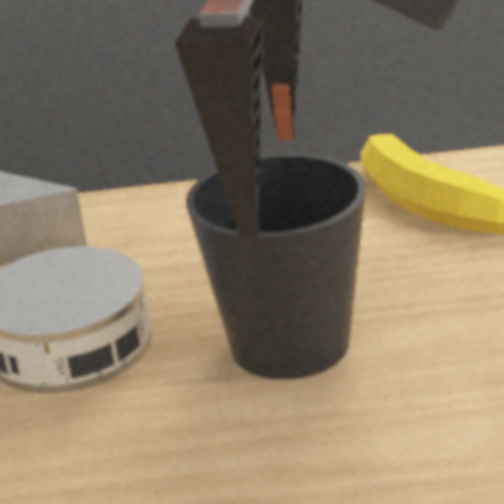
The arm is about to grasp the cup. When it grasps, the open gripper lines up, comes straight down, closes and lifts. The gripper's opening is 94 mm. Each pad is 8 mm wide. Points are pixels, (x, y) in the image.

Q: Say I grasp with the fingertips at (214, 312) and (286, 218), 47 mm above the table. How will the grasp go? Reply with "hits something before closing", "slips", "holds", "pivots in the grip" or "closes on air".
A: holds
